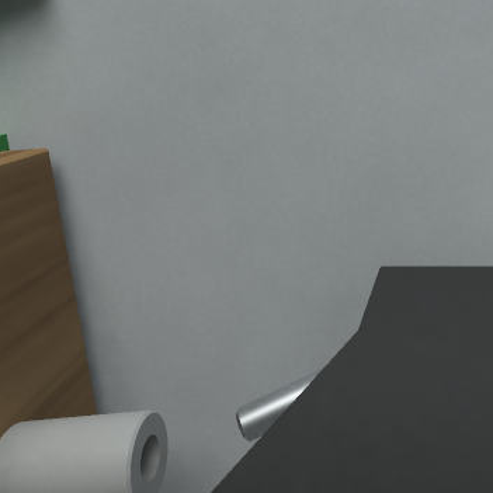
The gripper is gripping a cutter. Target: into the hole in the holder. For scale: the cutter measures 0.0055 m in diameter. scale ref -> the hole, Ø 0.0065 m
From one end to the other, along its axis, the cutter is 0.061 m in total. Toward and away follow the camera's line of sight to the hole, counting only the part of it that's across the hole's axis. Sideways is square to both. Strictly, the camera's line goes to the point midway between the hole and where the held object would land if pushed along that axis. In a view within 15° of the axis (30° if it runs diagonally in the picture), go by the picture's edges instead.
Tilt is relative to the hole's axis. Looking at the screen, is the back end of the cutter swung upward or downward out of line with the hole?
upward
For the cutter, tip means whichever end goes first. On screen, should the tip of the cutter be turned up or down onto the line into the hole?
up
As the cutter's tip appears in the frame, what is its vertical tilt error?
Tip tilted down
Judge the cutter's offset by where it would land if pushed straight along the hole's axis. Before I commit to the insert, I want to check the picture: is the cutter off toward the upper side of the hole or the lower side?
It's off toward the upper side in the picture.
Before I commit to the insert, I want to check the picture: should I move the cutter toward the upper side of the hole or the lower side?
Move it toward the lower side in the picture.
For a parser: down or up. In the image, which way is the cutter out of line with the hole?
up
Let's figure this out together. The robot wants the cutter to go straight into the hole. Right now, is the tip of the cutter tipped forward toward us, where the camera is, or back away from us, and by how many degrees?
Forward toward us, 4 degrees.
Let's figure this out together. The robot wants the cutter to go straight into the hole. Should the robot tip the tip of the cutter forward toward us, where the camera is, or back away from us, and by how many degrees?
Back away from us, 4 degrees.
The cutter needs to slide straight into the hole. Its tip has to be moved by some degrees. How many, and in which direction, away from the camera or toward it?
4 degrees, away from the camera.
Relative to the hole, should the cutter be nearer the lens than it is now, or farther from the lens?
Nearer
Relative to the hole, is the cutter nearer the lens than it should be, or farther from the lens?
Farther
